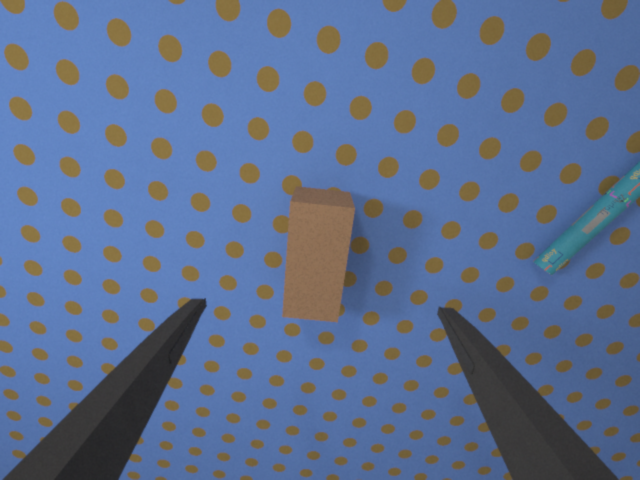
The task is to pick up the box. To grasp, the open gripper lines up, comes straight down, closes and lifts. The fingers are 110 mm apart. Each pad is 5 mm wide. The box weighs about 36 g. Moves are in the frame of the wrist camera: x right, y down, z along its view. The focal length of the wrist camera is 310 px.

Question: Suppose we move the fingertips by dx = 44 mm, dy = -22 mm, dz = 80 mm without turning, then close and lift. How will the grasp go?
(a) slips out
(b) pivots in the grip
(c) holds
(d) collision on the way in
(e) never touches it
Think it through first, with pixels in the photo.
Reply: Open fingertips: (306, 249) and (456, 255)
Their height above the table: 18 mm
Way in: a finger hits the box at (303, 267).
Answer: d
